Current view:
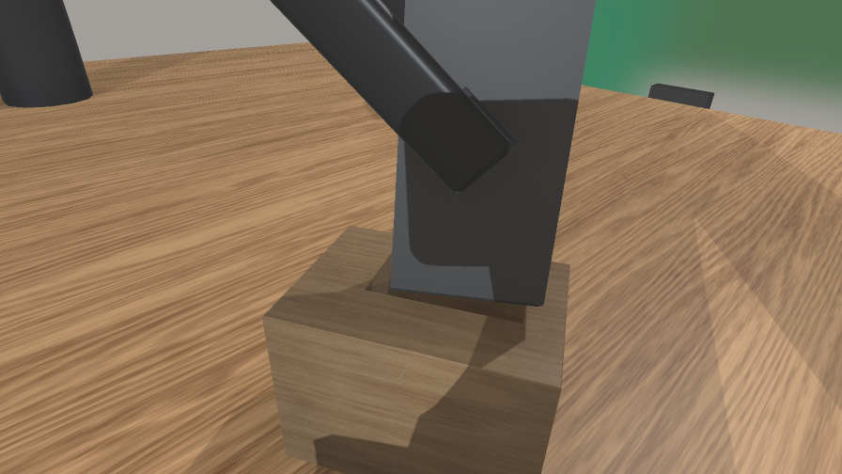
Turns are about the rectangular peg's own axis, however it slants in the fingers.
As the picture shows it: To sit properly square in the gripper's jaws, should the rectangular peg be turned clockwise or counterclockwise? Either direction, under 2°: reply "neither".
Clockwise
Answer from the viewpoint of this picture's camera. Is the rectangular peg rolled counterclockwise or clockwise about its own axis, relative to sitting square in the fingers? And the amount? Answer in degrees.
10° counterclockwise
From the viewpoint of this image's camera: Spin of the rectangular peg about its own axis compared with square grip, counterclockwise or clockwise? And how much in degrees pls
10° counterclockwise
